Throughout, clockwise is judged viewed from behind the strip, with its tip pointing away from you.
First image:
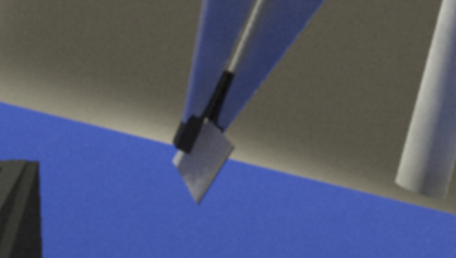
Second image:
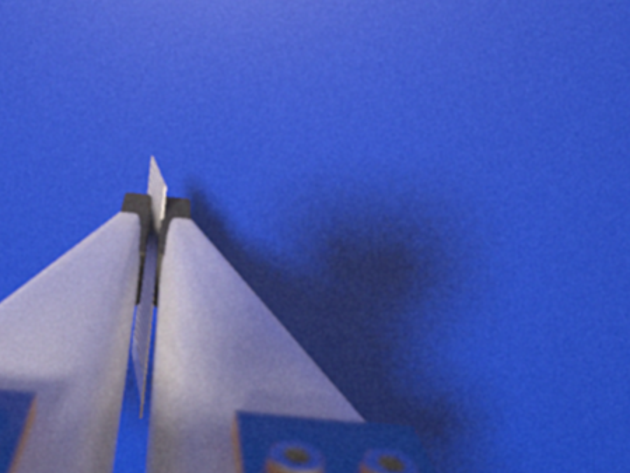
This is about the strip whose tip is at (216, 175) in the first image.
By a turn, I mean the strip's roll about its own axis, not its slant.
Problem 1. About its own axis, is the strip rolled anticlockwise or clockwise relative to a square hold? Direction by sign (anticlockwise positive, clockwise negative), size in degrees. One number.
9

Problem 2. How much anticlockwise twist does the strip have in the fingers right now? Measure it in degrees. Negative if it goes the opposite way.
9
